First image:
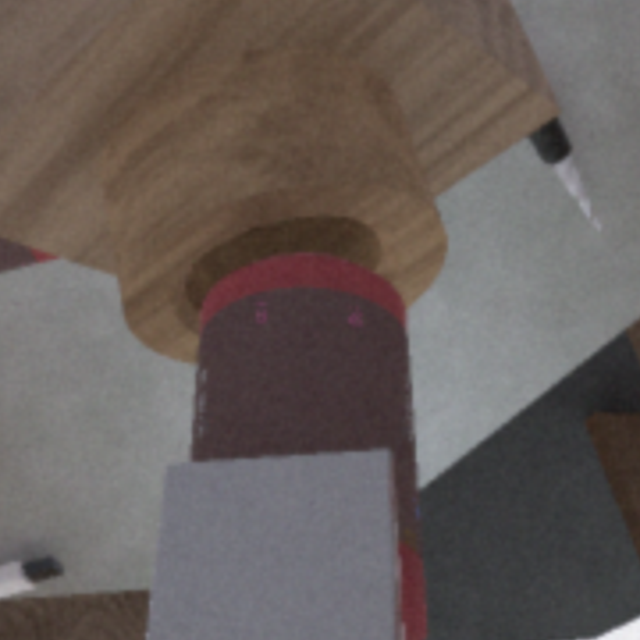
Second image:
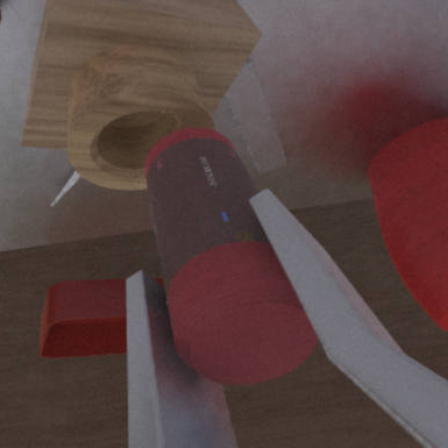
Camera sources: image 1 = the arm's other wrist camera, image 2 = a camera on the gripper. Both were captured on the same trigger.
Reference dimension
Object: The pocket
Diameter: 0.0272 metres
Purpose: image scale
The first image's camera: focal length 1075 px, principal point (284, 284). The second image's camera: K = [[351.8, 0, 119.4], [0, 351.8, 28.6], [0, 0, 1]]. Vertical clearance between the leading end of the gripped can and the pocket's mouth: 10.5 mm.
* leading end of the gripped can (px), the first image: (303, 305)
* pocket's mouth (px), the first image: (287, 285)
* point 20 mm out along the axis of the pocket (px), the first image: (322, 419)
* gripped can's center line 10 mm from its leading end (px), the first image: (303, 376)
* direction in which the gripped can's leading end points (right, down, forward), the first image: [0.01, -0.80, 0.59]
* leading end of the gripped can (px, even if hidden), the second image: (189, 160)
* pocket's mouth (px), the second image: (142, 147)
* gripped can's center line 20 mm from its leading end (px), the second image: (212, 226)
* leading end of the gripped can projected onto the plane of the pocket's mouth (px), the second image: (179, 129)
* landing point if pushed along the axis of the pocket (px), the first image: (284, 234)
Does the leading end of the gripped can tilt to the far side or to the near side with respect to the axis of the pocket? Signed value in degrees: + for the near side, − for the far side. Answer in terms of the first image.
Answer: -7
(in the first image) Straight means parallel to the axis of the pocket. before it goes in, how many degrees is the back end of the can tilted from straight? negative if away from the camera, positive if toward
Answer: +7°
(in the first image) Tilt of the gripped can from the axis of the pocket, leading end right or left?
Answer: right
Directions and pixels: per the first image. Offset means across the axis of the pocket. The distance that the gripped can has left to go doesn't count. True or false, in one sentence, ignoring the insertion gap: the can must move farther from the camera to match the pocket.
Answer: True, it must move farther from the camera.
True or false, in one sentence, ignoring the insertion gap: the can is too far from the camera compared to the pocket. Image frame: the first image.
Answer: False, it is not too far from the camera.
